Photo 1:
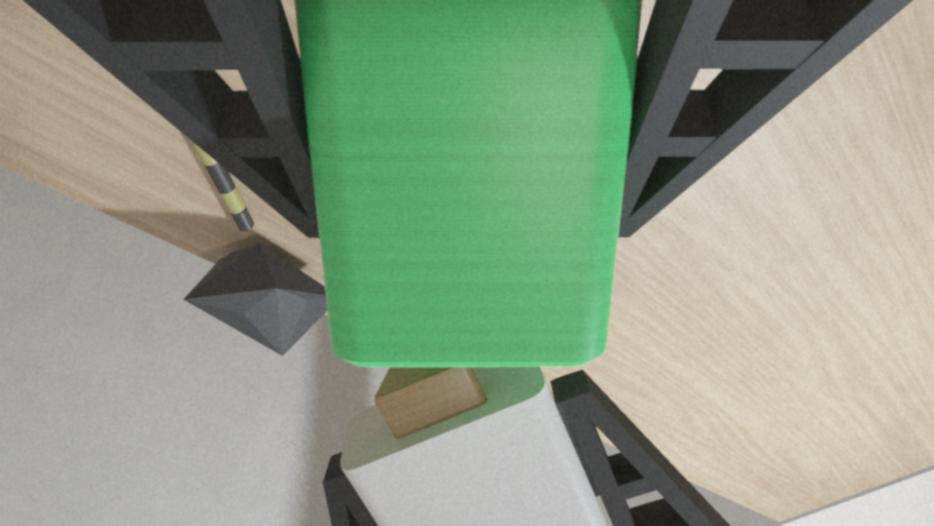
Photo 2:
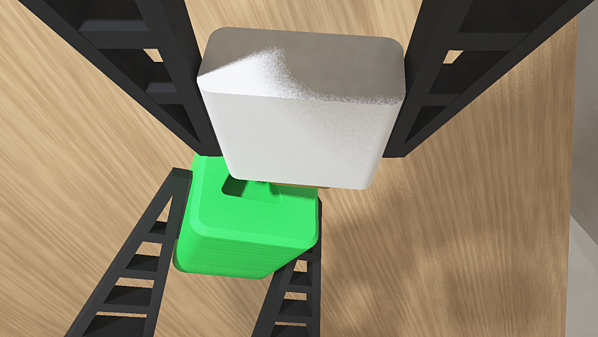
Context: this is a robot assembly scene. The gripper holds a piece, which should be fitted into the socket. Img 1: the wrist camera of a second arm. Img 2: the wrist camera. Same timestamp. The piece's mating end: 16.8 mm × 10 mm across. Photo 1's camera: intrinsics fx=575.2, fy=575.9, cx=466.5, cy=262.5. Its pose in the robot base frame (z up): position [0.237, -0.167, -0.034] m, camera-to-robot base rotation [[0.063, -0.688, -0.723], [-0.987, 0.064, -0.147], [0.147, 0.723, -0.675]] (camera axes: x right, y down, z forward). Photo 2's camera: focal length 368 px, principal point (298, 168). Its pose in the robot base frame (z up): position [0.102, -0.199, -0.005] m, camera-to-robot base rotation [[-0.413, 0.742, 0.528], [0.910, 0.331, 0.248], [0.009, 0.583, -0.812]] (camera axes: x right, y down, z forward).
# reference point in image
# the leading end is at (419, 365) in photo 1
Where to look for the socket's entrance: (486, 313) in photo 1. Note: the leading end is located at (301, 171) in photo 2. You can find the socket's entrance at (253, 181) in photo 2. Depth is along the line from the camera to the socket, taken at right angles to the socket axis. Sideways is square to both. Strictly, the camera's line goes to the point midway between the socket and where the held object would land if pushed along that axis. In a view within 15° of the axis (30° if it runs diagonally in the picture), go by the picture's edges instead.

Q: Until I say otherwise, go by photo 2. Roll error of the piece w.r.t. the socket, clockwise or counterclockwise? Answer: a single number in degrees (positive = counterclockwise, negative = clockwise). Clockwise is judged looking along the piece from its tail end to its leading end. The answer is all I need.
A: -5

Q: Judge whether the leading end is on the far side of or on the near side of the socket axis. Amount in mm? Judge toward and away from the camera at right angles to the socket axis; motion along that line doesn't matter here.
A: far side, 6.3 mm

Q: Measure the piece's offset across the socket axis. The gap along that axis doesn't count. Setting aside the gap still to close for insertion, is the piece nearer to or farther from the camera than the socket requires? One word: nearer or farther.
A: farther

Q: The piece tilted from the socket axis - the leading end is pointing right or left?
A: right

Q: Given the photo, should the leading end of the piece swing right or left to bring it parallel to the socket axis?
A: left

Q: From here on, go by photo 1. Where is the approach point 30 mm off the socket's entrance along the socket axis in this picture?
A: (484, 463)

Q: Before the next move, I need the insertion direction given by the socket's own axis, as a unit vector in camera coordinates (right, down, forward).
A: [0.00, -0.92, -0.39]

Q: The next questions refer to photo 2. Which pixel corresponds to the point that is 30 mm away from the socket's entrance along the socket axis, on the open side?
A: (291, 126)

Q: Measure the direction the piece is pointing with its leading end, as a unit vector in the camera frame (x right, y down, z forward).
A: [0.00, 0.48, 0.88]

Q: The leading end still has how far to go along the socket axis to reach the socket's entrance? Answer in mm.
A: 10.1 mm

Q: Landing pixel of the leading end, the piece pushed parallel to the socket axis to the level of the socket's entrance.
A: (288, 186)

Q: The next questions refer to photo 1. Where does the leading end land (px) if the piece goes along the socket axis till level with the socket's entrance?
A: (417, 311)
